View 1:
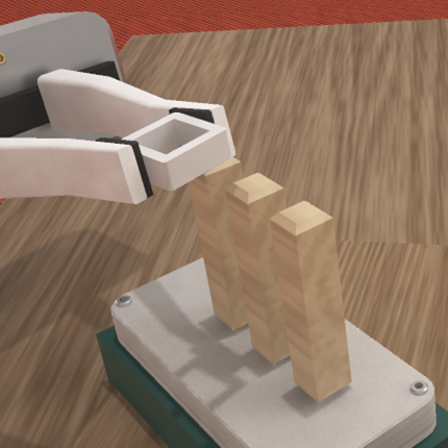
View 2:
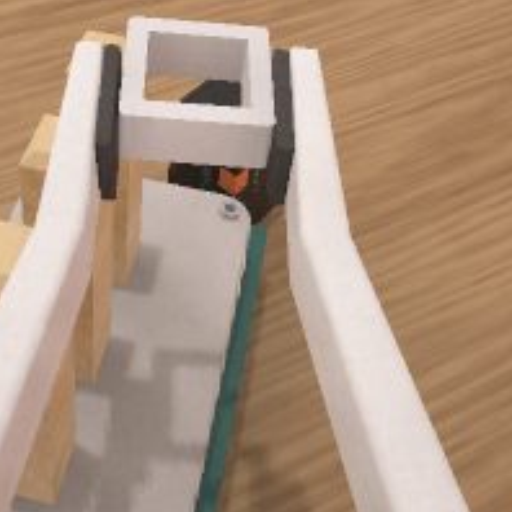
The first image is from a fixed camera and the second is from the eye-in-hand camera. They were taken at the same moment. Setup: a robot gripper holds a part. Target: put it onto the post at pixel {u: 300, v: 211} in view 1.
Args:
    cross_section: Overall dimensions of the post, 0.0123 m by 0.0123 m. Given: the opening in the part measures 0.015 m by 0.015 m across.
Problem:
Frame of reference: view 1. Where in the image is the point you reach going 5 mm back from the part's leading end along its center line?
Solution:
[173, 148]
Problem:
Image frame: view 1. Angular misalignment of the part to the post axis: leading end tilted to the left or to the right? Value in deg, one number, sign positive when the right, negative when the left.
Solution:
2
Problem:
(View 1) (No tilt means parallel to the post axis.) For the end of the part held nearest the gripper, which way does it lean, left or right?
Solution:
left
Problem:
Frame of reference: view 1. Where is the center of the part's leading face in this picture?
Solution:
[177, 164]
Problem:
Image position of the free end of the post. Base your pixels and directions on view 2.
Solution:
[107, 48]
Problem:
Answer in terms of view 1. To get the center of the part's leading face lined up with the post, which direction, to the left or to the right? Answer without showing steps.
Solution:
right
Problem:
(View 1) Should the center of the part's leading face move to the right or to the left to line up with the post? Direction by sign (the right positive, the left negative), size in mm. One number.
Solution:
30
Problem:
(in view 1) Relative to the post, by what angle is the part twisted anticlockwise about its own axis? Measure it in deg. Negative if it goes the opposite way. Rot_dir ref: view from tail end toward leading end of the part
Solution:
11
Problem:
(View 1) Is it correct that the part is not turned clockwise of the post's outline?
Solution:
Yes
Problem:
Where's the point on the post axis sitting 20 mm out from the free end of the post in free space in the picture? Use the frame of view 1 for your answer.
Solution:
[291, 146]
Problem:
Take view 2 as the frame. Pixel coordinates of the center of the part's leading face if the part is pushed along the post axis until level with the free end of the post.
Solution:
[187, 172]
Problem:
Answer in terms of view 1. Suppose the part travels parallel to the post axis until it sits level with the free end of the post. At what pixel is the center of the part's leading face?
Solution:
[185, 206]
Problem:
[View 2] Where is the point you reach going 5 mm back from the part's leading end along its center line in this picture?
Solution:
[195, 87]
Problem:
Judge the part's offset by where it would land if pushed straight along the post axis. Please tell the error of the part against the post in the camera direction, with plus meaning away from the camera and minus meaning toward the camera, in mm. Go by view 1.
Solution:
+14 mm
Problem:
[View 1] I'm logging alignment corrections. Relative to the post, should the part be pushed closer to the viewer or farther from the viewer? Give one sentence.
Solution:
It should be pushed closer to the viewer.
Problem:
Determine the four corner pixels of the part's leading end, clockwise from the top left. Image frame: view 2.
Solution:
[126, 59], [260, 69], [267, 170], [115, 159]
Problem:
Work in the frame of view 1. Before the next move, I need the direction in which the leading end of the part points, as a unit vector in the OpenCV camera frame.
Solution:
[0.08, 0.88, 0.47]
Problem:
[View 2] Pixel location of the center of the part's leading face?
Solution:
[192, 111]
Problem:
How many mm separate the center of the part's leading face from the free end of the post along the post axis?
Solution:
13 mm
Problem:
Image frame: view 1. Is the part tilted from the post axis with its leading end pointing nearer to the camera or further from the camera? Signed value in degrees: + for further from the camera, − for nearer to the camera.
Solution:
1
